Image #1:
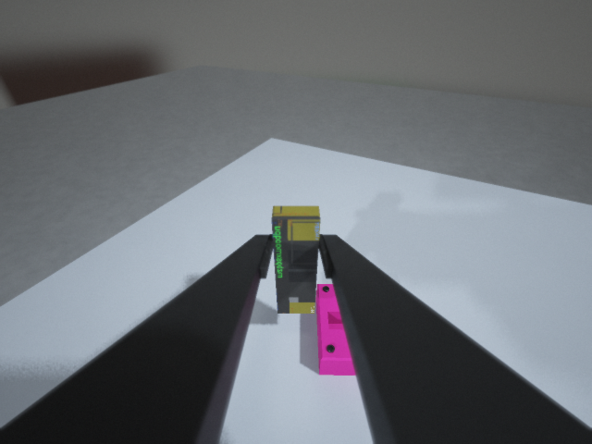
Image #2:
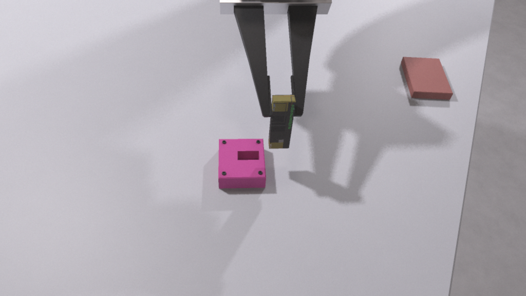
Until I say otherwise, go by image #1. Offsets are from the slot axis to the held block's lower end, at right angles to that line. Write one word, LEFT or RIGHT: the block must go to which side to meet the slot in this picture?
RIGHT
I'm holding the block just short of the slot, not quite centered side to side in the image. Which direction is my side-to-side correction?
Rightward.
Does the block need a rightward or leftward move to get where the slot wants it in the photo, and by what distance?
Rightward, 29 mm
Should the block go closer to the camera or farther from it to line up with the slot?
Farther
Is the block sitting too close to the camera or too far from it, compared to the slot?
Too close
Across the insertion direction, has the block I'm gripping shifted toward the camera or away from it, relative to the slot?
It has shifted toward the camera.
